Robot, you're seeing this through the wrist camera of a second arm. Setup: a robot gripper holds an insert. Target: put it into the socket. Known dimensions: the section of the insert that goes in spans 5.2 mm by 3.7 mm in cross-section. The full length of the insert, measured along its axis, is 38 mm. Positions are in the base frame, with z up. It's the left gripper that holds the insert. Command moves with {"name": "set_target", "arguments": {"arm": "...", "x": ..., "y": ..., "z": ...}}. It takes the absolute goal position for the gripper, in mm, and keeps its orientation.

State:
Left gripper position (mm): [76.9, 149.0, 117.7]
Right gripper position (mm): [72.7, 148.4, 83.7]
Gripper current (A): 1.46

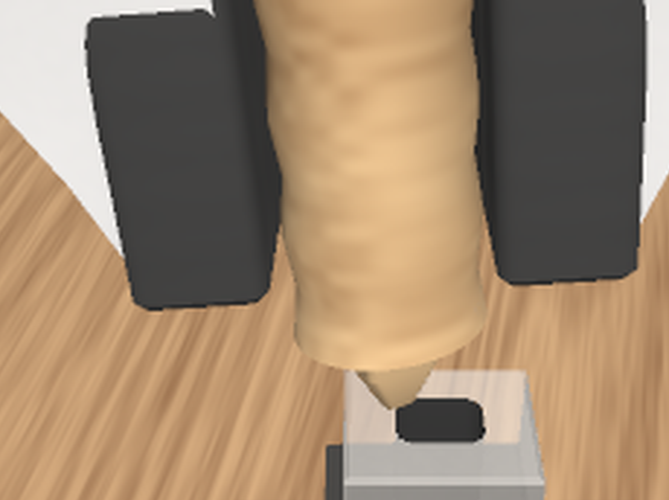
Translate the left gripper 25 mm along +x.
{"name": "set_target", "arguments": {"arm": "left", "x": 101.9, "y": 149.0, "z": 117.7}}

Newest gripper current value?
1.46 A
